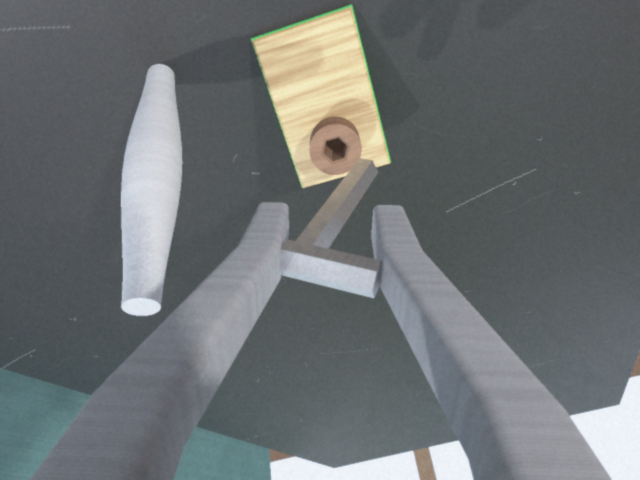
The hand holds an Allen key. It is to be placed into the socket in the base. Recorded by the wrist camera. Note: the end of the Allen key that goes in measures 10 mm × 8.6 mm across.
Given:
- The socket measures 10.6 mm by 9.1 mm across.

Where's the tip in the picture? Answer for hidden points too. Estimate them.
[365, 169]

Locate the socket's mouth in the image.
[335, 150]

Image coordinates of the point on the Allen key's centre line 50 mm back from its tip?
[316, 238]

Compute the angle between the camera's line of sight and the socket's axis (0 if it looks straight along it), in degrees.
18°

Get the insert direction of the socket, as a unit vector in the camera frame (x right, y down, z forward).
[0.01, -0.47, 0.88]

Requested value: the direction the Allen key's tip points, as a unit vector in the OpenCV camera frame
[0.37, -0.51, 0.78]

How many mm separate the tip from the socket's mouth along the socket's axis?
24.0 mm

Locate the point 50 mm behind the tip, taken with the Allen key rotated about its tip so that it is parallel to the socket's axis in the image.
[380, 230]

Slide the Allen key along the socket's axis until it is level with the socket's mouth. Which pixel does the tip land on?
[361, 149]

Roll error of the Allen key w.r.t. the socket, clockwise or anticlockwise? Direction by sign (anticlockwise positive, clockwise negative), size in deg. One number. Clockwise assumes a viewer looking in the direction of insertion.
-18

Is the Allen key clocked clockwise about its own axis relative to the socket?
yes

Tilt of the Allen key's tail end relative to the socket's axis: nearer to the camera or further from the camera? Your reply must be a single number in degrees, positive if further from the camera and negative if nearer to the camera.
+2

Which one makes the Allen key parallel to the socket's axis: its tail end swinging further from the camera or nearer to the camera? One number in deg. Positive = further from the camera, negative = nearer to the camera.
-2

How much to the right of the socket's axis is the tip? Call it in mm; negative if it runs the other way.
+10.5

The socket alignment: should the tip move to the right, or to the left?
left
